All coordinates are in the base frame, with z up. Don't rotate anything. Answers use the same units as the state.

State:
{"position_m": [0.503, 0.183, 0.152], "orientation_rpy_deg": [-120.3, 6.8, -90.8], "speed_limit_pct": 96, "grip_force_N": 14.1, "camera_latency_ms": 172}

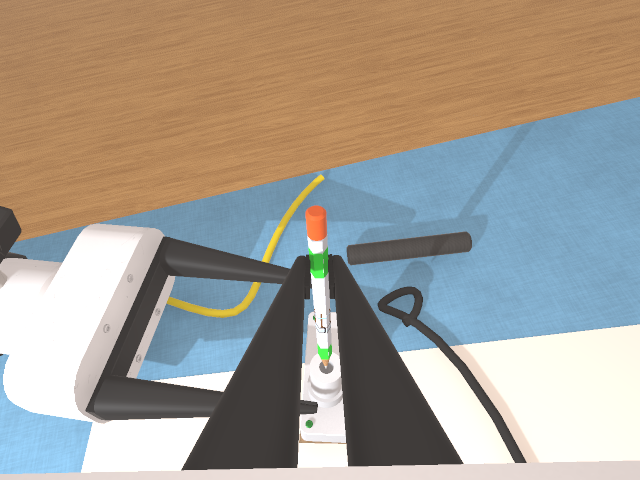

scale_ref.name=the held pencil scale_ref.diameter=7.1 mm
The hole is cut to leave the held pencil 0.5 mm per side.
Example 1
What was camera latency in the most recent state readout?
172 ms
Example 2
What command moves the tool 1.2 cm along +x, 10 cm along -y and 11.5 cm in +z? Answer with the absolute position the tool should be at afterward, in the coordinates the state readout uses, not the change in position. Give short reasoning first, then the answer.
Now at [0.503, 0.183, 0.152]
Move by [0.012, -0.100, 0.115]
x: 0.503 + 0.012 = 0.515
y: 0.183 - 0.100 = 0.083
z: 0.152 + 0.115 = 0.267
Final answer: [0.515, 0.083, 0.267]
